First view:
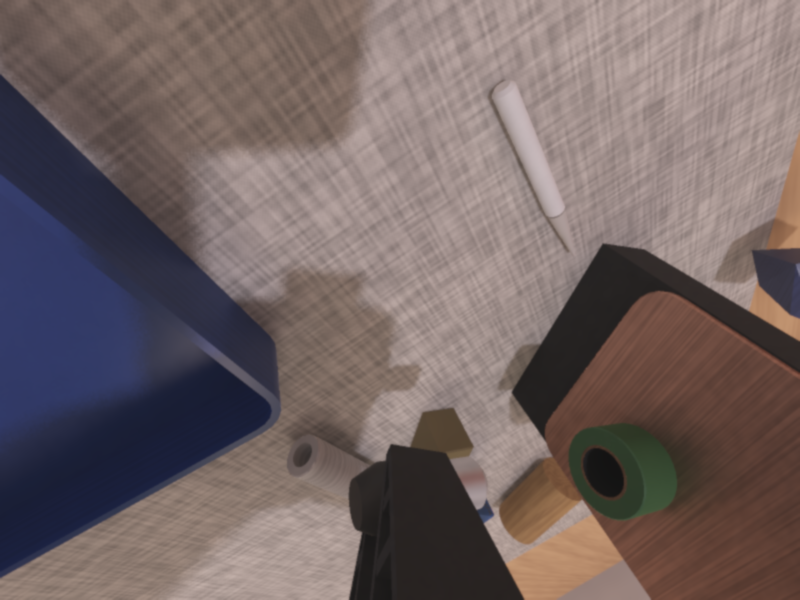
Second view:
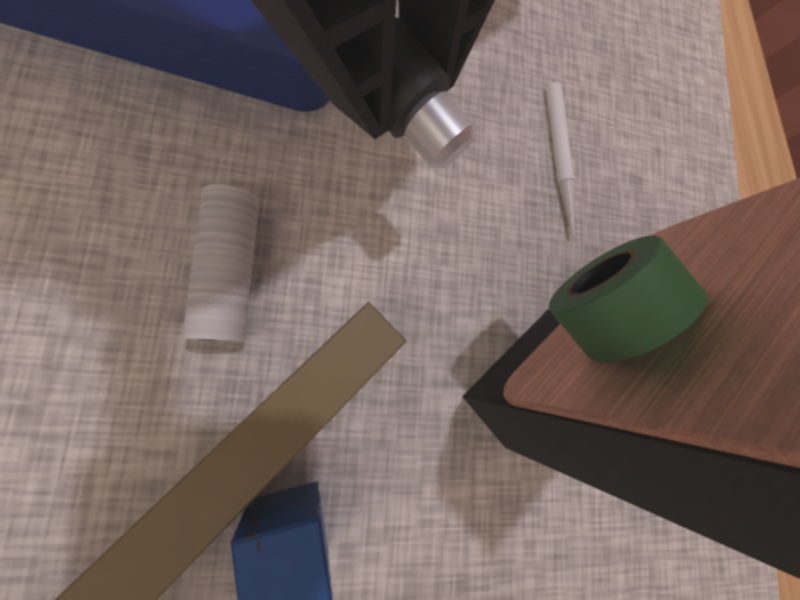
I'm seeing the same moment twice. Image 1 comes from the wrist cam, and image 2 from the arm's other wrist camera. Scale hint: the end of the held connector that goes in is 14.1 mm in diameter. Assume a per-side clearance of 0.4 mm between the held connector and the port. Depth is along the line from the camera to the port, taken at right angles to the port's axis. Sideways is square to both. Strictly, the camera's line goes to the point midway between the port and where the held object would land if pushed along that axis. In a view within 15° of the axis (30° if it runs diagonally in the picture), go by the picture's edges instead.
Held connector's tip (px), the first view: [477, 481]
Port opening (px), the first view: [602, 472]
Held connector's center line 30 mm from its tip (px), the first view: [384, 498]
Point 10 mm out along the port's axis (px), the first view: [580, 476]
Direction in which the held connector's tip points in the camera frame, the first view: [0.92, 0.04, 0.40]
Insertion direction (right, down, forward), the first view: [0.91, 0.04, 0.40]
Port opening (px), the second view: [599, 273]
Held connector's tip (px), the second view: [457, 153]
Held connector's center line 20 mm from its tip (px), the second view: [405, 89]
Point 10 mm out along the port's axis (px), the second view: [572, 240]
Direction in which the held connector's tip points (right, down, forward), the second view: [0.64, 0.77, 0.02]
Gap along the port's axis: 43.4 mm
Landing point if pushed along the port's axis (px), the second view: [569, 289]
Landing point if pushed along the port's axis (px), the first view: [581, 461]
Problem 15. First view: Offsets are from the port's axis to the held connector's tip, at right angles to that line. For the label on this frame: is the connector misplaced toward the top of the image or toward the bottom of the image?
Top
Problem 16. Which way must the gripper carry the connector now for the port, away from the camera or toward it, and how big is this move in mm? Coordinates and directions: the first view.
Toward the camera, 6.5 mm.
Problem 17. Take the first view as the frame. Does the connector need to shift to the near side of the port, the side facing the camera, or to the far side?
near
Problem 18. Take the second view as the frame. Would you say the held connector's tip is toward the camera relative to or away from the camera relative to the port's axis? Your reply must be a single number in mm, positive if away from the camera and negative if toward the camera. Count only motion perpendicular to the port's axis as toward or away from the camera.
+2.6
